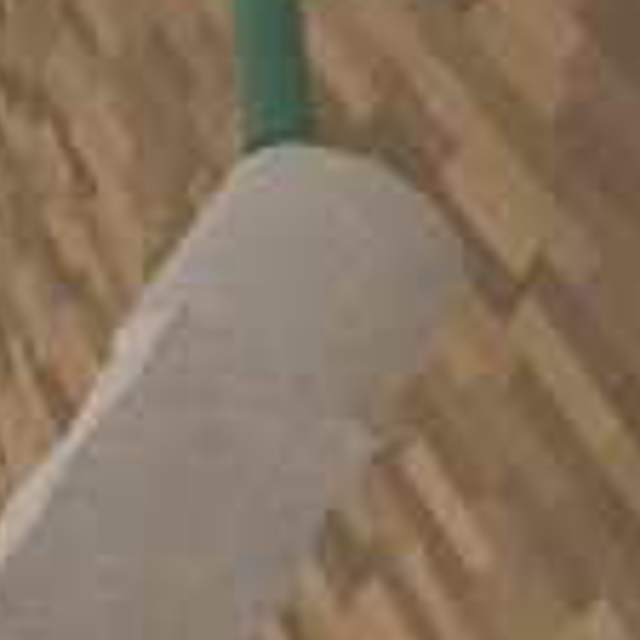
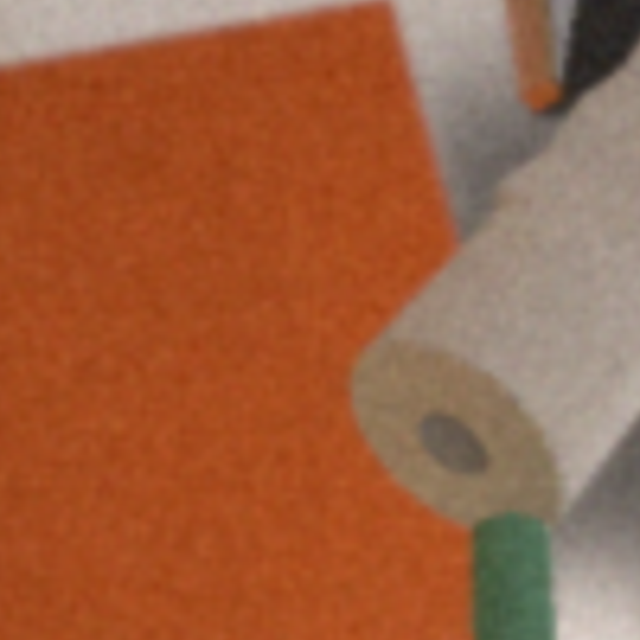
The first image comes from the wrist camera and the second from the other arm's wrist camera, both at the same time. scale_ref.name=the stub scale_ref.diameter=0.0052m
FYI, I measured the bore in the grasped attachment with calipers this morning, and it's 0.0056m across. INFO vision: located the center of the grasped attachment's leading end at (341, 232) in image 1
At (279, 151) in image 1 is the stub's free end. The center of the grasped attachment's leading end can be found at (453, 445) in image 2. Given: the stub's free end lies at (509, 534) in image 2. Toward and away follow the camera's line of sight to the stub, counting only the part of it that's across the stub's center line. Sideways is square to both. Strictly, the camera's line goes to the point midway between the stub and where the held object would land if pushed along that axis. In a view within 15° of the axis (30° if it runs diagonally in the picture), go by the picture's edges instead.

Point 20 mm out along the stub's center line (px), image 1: (311, 415)
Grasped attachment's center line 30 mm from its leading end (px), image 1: (115, 576)
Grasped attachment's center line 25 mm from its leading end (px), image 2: (633, 231)
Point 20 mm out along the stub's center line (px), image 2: (497, 292)
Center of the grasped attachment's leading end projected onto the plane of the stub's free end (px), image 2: (455, 529)
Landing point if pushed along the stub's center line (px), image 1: (330, 152)

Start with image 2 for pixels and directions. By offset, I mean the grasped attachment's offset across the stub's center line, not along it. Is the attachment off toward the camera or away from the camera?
toward the camera

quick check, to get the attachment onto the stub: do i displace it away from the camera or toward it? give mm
away from the camera, 0.9 mm

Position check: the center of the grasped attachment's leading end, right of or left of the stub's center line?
Left

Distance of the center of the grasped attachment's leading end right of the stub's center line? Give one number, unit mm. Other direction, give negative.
-3.4

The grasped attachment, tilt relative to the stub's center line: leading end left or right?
Left

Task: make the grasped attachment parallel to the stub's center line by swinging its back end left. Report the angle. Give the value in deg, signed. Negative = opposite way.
33

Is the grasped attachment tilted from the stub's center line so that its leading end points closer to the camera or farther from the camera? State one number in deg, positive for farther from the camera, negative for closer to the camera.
-8

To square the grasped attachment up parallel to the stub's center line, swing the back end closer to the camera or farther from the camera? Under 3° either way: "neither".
Closer

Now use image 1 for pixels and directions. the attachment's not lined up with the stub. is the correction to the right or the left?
to the left

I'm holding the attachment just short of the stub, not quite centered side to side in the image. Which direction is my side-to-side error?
Rightward.
